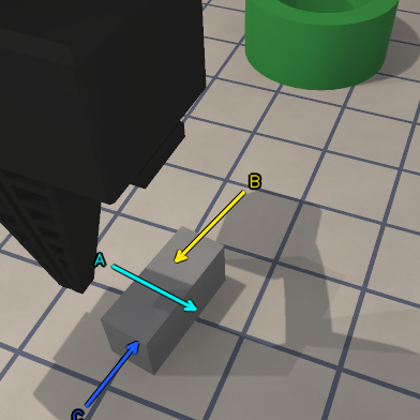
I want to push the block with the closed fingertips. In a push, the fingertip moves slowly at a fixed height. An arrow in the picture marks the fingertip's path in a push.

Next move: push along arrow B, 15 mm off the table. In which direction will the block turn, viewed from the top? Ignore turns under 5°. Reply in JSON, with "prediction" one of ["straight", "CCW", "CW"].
{"prediction": "CCW"}
